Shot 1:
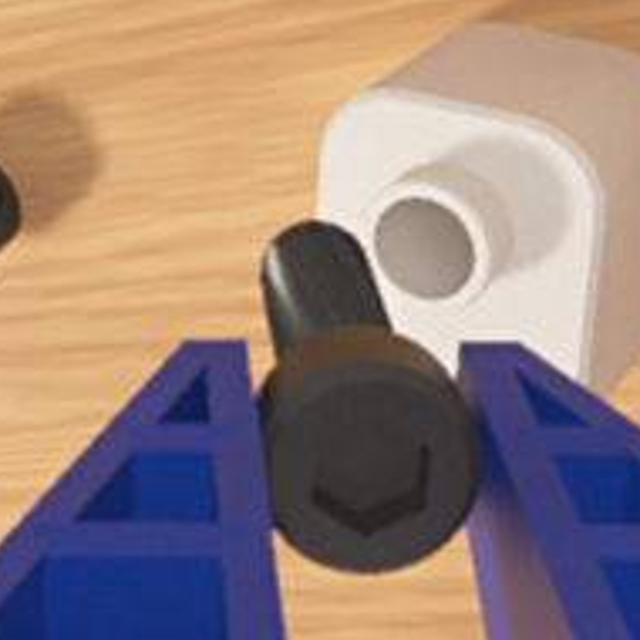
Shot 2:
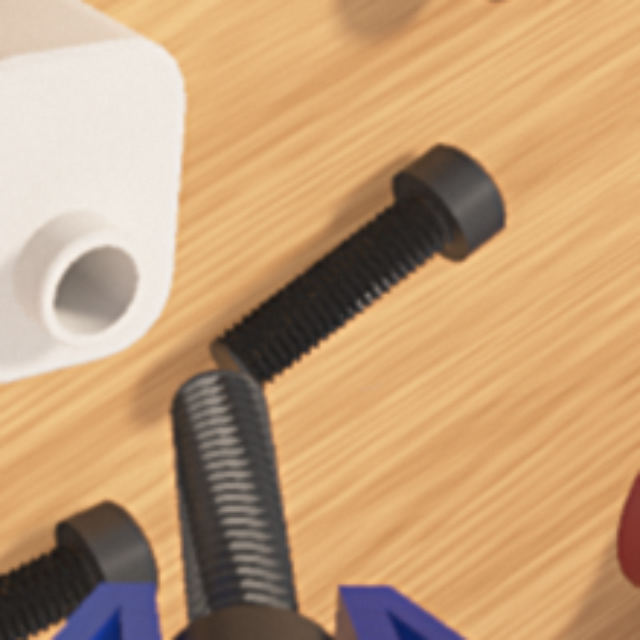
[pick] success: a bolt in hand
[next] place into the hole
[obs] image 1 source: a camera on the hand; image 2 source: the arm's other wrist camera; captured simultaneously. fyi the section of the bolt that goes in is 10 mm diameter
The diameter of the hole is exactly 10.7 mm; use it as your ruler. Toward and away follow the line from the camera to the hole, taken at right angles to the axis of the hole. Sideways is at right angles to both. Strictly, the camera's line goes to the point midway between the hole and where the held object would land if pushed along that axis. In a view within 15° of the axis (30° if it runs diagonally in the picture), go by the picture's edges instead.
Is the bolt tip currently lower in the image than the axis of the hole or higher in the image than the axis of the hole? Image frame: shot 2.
lower
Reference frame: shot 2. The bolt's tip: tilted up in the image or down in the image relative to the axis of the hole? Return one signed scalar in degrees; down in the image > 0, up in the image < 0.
-25
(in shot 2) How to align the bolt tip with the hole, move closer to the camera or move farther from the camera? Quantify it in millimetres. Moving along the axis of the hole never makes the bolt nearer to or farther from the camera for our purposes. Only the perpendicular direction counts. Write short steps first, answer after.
Shot 2: tip at (218, 405), hole at (96, 291)
Shot 1: tip at (314, 270), hole at (423, 248)
Let g be the gap along the axis, d the offset away from shot 2's camera, and s the offset downward in shot 2
s ≈ 1.3 mm
In shot 2 it looks 16.6 mm out along the axis: 0.66 g + 0.75 d = 16.6
In shot 1 it looks -4.9 mm across the axis (down is positive): -1.0 d + 0.09 s = -4.9
Solving: g = 19.5 mm, d = 5.0 mm
Answer: closer, 5.0 mm
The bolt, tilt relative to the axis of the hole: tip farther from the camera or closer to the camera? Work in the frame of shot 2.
farther
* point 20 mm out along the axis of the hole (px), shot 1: (336, 326)
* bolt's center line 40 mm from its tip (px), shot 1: (363, 451)
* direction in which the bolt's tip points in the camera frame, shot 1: [0.00, -0.18, 0.98]
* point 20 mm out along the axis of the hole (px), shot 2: (202, 376)
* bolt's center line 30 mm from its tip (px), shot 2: (243, 621)
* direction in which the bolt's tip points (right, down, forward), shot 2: [0.00, -0.56, 0.83]
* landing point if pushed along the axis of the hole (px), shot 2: (116, 322)
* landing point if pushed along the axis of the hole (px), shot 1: (401, 199)
